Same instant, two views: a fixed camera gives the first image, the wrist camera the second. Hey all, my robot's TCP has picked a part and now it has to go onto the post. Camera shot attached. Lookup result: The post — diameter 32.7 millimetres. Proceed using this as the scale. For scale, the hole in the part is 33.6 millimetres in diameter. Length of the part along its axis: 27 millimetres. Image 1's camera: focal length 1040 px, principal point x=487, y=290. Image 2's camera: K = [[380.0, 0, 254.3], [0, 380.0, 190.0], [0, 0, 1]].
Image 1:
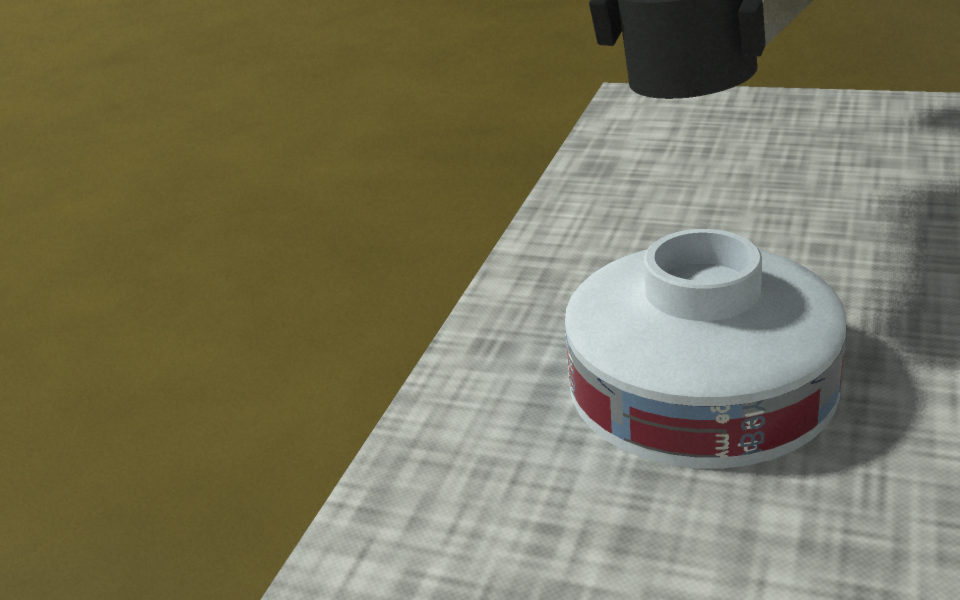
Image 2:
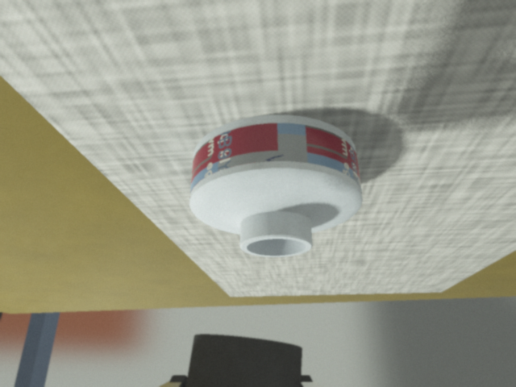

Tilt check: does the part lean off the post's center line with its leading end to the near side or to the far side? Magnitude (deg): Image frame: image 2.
Far side, 1°

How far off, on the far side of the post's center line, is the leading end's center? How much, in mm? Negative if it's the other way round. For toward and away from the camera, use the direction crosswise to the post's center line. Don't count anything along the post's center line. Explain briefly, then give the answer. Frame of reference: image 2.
Image 2: leading end at x=248, y=341, post at x=276, y=247
Image 1: leading end at x=692, y=76, post at x=702, y=255
Let g be the gap along the axis, d the offset away from image 2's camera, and s the offset to the right in image 2
s ≈ -11.2 mm
In image 2 it looks 30.9 mm out along the axis: 0.96 g + 0.28 d + 0.01 s = 30.9
In image 1 it looks 51.5 mm out along the axis: 0.86 g - 0.49 d - 0.13 s = 51.5
Solving: g = 41.1 mm, d = -30.1 mm
Final answer: -30.1

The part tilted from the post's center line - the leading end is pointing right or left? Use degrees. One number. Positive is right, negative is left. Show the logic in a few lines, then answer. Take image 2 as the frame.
Leading end at x=248, y=341
10 mm back along its center line: x=244, y=374
If it were straight, that would be at x=247, y=375
The difference has a component of 3.3 px left
At about 3.09 px/mm, that's 3.3 / 3.09 = 1.1 mm
Its back end leans asin(1.1 / 10) = 6° that way, so its leading end points right
Final answer: 6

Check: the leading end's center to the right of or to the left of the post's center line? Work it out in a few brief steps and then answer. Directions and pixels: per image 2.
Leading end at x=248, y=341, post at x=276, y=247
Gap along the axis ≈ 41.2 mm
Pushed straight on, it lands at x=248, y=225
Its miss has a component of 26.9 px left
Scale that way ≈ 2.41 px/mm
Offset = 26.9 / 2.41 = 11.2 mm
Final answer: Left
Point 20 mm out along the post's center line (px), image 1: x=702, y=192
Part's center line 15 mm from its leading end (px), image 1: x=687, y=24
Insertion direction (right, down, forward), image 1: [0.10, 0.85, 0.52]
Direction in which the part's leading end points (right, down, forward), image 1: [0.19, 0.86, 0.47]
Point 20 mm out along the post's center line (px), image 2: x=277, y=293
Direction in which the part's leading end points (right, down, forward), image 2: [0.11, -0.89, 0.43]
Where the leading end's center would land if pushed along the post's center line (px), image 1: x=692, y=203
